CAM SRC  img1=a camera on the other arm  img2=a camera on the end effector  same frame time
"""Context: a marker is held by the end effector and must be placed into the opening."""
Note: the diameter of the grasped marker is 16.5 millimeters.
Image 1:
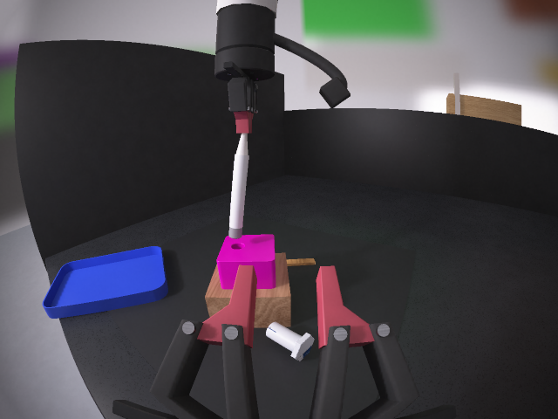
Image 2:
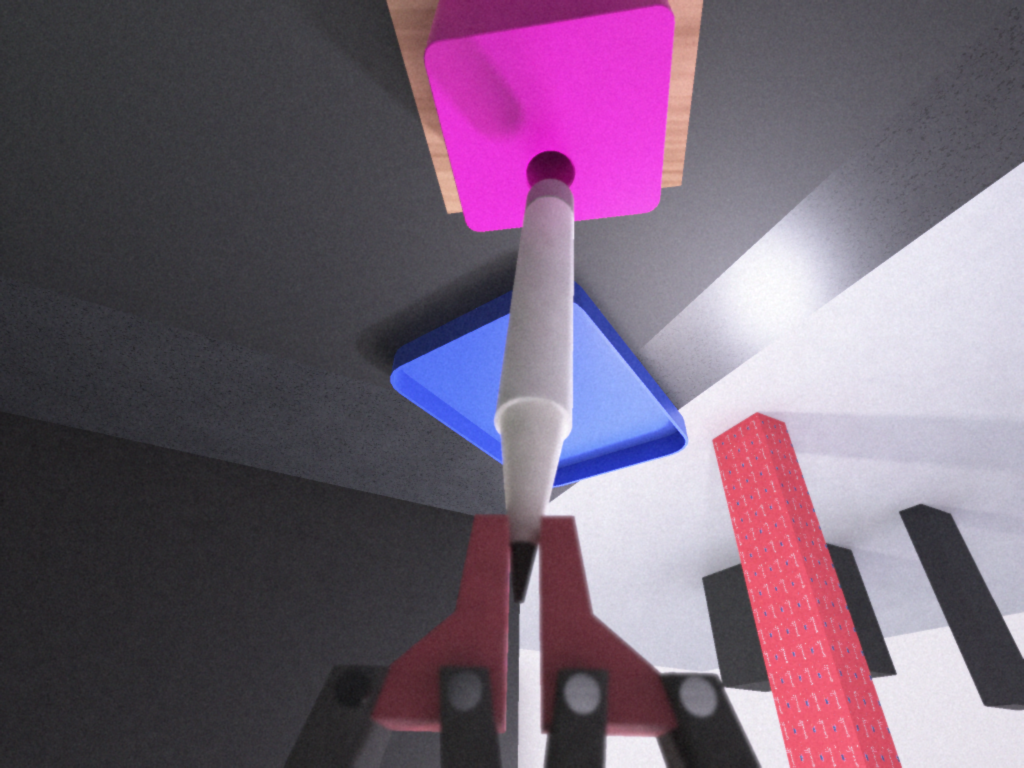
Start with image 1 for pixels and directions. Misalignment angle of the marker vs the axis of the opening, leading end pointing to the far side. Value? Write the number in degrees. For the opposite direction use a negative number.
-1
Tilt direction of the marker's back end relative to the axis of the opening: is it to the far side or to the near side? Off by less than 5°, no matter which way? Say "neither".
neither
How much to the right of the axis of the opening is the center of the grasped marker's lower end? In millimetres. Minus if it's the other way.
-2.1
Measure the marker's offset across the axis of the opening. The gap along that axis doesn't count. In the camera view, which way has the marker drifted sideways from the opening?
To the left
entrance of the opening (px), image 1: (237, 246)
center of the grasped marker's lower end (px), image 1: (235, 236)
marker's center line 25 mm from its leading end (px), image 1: (236, 217)
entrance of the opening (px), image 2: (549, 174)
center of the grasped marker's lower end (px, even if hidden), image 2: (550, 201)
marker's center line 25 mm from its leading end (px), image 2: (547, 238)
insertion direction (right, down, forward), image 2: [0.02, -0.80, 0.59]
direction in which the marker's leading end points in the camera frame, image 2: [0.09, -0.71, 0.70]
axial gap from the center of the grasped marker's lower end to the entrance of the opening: 13.0 mm
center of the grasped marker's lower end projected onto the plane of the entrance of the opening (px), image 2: (549, 179)
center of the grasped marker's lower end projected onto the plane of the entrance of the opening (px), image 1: (236, 245)
